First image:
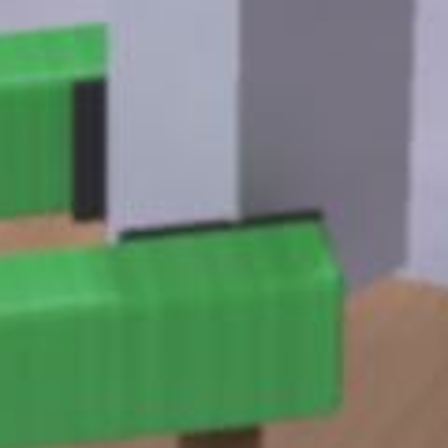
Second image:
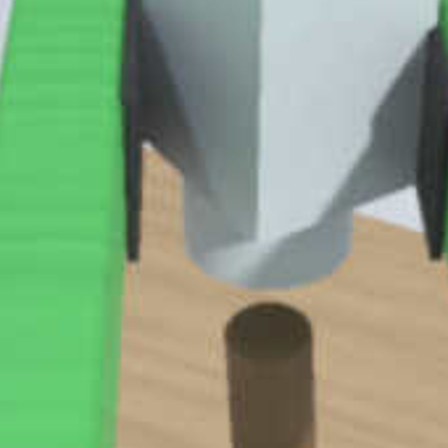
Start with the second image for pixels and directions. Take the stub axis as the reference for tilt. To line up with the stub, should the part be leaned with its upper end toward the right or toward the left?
Its upper end should be leaned toward the left.

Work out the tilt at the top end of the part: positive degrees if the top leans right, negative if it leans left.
+3°

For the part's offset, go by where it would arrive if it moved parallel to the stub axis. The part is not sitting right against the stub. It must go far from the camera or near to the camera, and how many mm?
Near to the camera, by 4 mm.

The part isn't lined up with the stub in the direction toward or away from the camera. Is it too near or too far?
Too far
